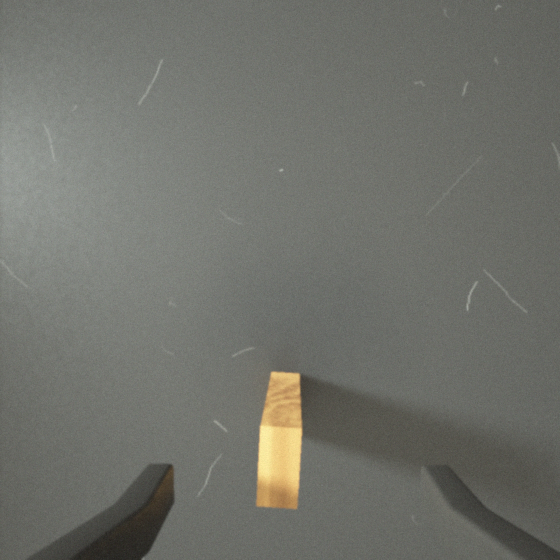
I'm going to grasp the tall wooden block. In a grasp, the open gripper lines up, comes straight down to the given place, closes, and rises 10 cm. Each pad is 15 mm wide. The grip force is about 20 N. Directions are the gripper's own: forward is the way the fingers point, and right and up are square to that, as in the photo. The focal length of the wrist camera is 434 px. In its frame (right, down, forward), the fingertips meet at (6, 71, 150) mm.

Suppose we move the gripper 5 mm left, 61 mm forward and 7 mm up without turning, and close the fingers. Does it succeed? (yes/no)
yes

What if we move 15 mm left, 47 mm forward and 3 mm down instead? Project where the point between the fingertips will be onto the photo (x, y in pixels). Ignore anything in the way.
(262, 438)

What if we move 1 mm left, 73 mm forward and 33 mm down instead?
(295, 473)

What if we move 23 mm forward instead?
(296, 455)

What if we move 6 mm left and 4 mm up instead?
(279, 474)
